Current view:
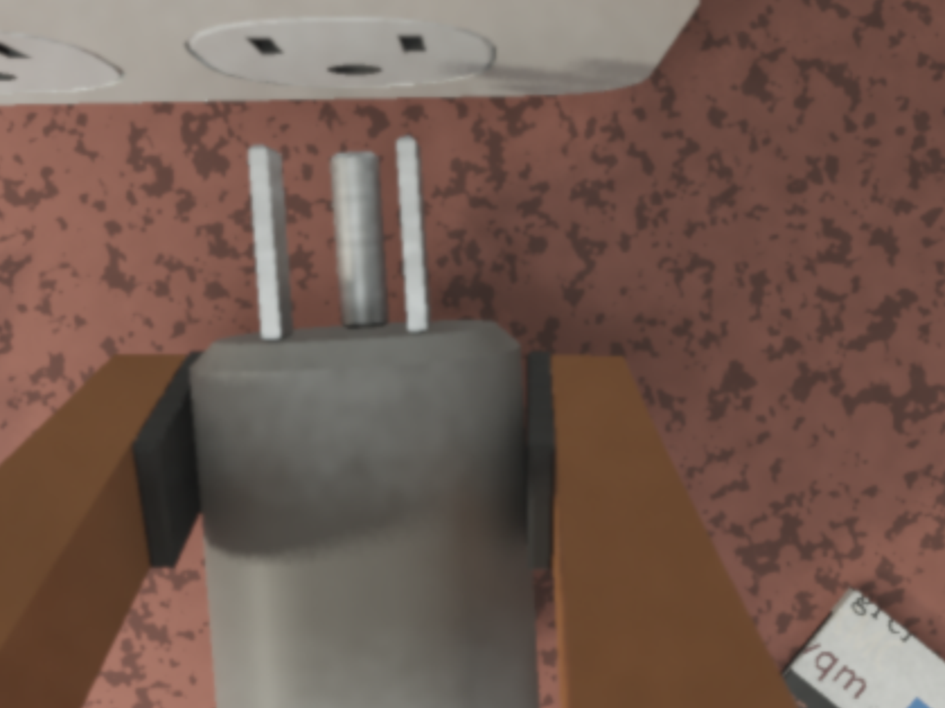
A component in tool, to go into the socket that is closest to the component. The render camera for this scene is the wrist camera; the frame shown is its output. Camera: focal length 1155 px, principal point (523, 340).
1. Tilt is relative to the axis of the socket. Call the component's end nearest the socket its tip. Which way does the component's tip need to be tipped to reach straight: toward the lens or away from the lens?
Away from the lens, by 2°.
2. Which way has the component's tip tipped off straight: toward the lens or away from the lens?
Toward the lens, by 2°.
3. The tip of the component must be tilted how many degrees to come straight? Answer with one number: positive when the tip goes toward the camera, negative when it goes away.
-2°
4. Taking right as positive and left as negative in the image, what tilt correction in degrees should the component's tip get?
2°
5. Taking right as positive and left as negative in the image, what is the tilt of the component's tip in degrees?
-2°
